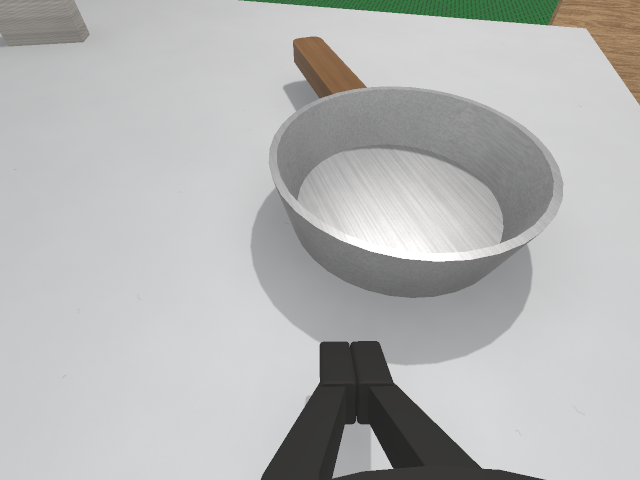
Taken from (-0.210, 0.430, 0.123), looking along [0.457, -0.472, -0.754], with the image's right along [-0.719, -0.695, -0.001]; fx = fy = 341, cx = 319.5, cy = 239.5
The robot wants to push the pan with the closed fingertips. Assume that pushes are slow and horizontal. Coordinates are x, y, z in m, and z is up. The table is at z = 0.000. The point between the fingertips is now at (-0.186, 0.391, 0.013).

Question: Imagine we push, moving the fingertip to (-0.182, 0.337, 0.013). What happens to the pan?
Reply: It slides, and turns counterclockwise by about 15° (seen from above).

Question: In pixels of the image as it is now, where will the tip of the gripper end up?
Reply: (428, 258)

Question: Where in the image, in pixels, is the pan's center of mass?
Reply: (392, 178)

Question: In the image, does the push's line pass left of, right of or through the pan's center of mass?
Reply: Right of it

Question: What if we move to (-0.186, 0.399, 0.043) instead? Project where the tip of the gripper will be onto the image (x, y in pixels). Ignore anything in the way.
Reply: (337, 333)

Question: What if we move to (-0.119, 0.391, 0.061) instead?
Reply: (195, 151)
